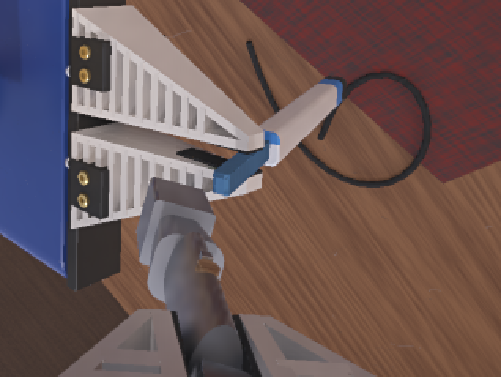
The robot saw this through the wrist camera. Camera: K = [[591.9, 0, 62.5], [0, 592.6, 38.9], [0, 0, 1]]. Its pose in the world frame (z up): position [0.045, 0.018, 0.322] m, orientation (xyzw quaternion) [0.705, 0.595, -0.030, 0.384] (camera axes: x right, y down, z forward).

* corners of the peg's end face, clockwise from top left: (212, 173), (227, 176), (226, 197), (211, 193)
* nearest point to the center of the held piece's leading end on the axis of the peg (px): (181, 217)
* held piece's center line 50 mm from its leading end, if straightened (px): (32, 320)

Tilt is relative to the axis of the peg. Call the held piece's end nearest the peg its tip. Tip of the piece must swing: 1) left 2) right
2

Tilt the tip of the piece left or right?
Right

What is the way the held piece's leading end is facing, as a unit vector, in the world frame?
[0.35, -0.51, -0.79]

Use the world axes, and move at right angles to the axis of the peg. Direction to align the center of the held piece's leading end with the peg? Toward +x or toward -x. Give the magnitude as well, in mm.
+x, 1 mm

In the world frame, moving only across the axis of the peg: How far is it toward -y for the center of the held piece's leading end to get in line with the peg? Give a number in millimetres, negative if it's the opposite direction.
-3

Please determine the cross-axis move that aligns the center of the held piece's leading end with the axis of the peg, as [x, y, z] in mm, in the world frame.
[0.8, 2.6, 0.4]
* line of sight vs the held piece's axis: 22.6 deg
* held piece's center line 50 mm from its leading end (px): (205, 351)
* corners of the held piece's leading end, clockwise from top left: (151, 175), (205, 189), (189, 247), (135, 233)
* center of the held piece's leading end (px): (170, 211)

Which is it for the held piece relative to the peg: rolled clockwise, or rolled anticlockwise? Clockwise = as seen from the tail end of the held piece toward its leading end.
clockwise

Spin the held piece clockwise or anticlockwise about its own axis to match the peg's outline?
anticlockwise

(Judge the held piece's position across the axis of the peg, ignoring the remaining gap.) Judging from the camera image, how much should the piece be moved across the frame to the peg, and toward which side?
3 mm toward the right

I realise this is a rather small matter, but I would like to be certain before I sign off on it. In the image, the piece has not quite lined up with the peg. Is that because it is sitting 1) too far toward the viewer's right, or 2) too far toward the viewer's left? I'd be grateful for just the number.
2

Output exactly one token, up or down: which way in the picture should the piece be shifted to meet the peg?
down

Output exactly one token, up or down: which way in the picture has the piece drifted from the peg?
up
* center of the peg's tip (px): (219, 185)
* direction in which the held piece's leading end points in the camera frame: [0.08, -0.10, 0.99]

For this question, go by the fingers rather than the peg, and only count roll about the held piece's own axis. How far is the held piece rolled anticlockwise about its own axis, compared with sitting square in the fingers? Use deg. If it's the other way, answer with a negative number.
-12.8
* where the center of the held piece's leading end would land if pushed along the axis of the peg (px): (209, 180)
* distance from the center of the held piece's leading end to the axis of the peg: 3 mm
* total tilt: 30.4 deg
